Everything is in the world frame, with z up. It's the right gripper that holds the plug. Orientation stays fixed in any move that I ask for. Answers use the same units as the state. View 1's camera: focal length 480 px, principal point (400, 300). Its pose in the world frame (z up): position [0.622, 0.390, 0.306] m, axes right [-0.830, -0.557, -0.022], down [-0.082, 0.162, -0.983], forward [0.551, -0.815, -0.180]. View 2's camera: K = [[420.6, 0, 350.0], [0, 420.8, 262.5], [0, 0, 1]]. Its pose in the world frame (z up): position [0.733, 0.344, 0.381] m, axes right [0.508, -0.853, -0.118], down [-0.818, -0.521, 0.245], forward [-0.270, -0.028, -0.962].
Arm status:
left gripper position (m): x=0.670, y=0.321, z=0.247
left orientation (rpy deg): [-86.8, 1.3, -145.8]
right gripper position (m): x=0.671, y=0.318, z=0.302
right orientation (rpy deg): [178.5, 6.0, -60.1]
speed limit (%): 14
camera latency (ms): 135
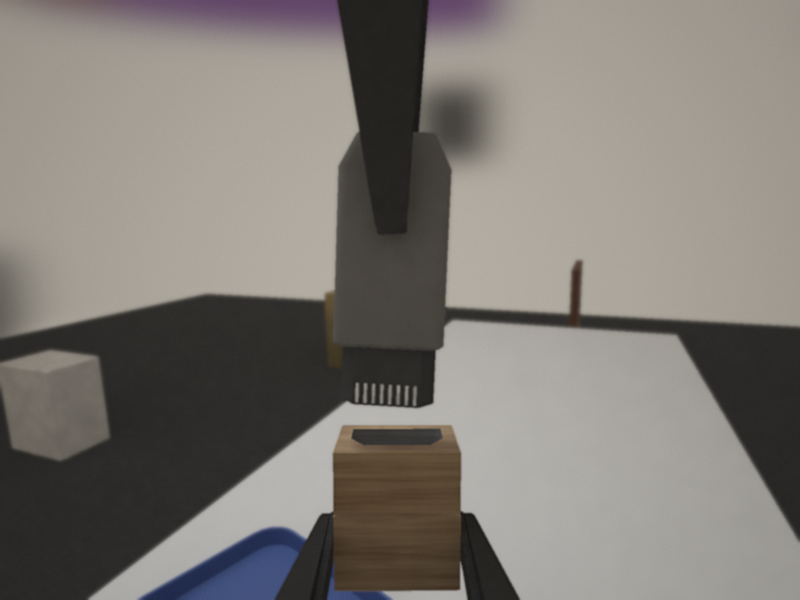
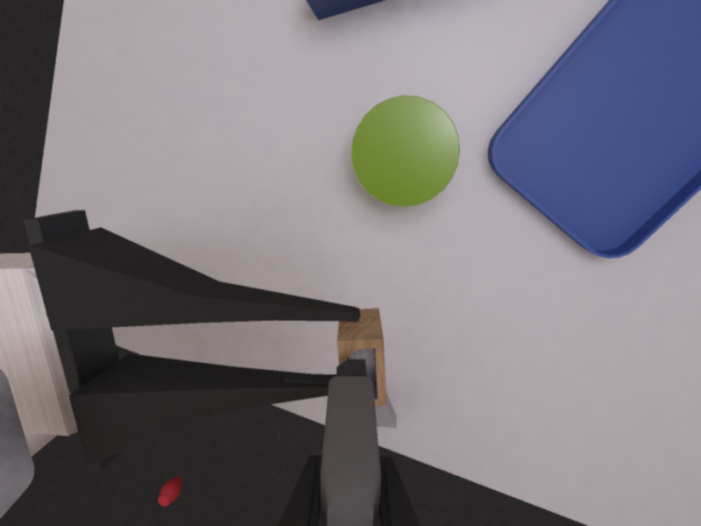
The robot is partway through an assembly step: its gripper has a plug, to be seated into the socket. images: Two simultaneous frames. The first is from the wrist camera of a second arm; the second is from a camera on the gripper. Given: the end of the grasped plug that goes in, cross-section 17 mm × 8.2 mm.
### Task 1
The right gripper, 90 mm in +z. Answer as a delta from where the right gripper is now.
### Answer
x=0.000, y=0.000, z=0.090

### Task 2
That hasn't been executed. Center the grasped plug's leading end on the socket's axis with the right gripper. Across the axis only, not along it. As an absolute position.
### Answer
x=0.671, y=0.314, z=0.302

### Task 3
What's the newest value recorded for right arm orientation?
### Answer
[178.5, 6.0, -60.1]
